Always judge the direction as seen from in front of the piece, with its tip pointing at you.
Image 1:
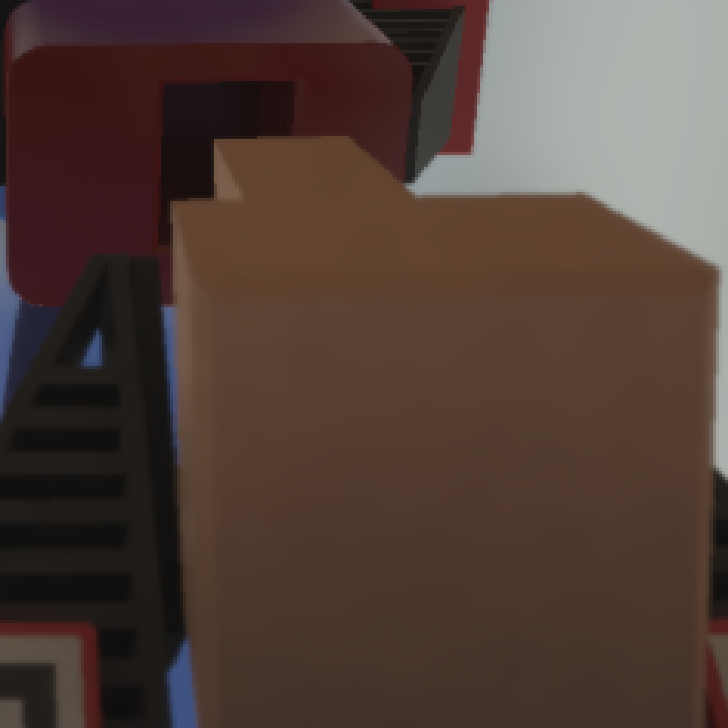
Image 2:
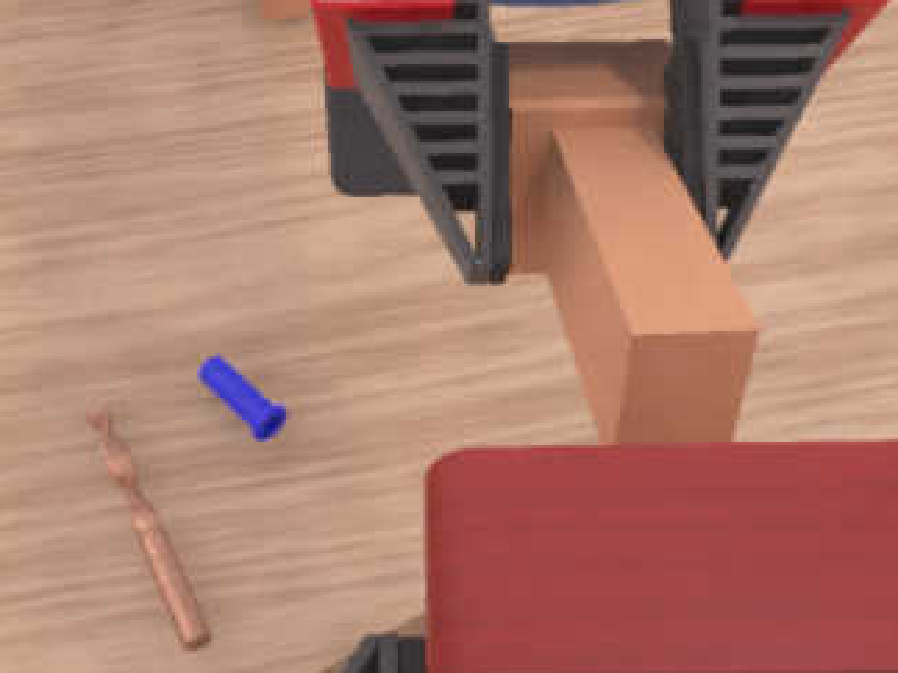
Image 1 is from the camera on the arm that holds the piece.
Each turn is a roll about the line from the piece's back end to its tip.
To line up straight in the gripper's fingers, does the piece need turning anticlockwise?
Yes

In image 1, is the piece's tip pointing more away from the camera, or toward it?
Away
